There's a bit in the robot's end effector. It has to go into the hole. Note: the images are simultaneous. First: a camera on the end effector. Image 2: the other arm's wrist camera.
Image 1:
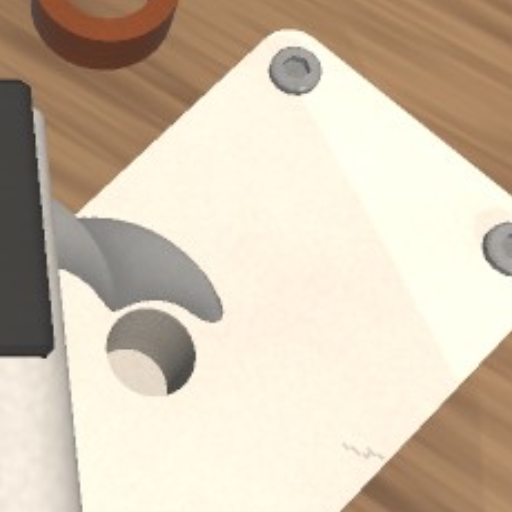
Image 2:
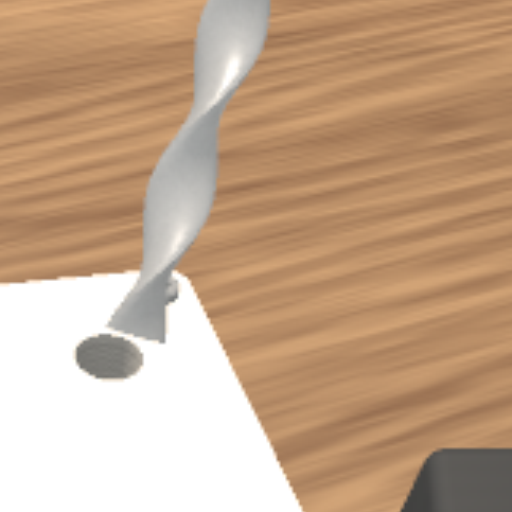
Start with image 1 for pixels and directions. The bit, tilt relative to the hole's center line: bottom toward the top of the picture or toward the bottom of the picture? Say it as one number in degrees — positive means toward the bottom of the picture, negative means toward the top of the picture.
-1

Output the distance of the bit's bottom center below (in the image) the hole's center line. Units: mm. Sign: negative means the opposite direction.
-4.9

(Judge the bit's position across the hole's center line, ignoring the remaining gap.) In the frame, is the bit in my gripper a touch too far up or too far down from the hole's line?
up

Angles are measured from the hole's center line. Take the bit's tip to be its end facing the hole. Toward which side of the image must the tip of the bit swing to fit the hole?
Left
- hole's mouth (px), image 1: [150, 351]
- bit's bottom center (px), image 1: [192, 289]
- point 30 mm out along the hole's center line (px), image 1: [187, 293]
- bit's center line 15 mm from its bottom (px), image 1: [124, 267]
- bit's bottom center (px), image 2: [135, 335]
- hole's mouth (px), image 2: [108, 357]
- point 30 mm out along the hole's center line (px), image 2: [131, 186]
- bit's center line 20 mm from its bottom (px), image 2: [179, 195]
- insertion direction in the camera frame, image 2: [-0.09, 0.75, 0.66]
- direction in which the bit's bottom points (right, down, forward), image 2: [-0.30, 0.94, 0.14]
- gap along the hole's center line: 9.4 mm
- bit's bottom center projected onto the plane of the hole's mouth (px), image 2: [128, 385]
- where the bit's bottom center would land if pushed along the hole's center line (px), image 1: [180, 308]

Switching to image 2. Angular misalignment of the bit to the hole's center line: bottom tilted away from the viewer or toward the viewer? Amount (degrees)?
toward, 33°

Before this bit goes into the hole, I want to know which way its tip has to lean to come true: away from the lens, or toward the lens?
Away from the lens

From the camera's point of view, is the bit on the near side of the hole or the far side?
The near side.

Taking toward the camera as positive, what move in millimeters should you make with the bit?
-5.4 mm

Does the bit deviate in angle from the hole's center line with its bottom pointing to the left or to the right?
left

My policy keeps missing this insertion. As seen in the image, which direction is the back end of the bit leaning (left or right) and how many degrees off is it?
Right, 10 degrees
